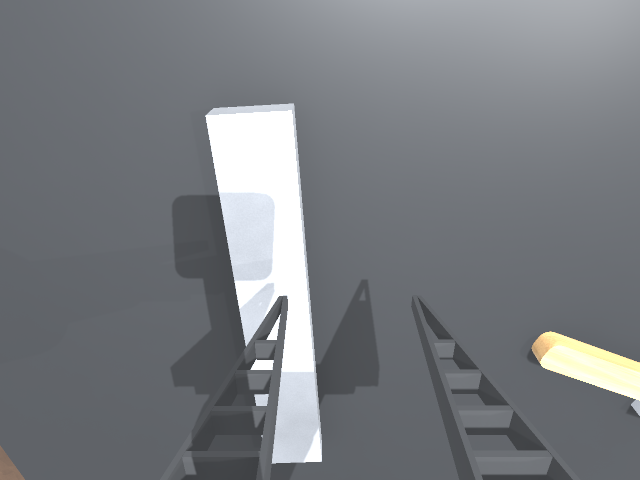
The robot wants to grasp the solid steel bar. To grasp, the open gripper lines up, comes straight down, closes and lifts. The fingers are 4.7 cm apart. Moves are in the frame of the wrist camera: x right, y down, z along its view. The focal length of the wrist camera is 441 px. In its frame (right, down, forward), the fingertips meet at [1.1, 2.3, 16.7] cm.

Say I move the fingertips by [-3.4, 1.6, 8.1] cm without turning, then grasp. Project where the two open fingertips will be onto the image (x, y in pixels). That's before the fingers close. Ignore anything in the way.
[238, 310] and [322, 310]

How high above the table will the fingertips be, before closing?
0.3 cm

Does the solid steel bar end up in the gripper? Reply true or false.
true
